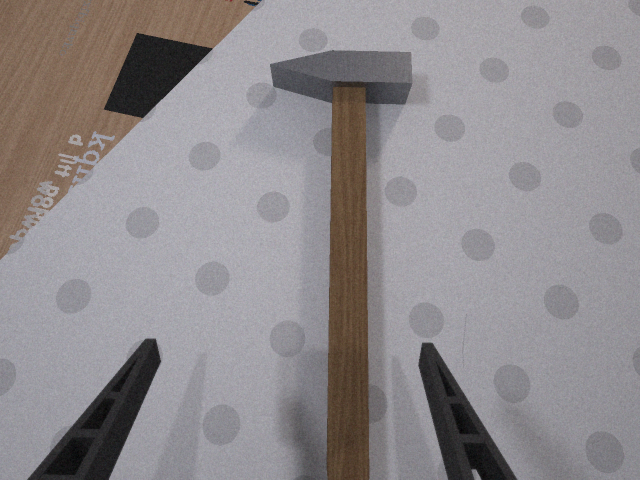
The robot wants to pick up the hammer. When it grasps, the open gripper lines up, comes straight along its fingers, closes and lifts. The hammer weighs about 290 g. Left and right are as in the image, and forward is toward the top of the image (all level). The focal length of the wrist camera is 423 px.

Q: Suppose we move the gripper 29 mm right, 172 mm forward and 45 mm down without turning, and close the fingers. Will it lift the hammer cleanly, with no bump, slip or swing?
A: No
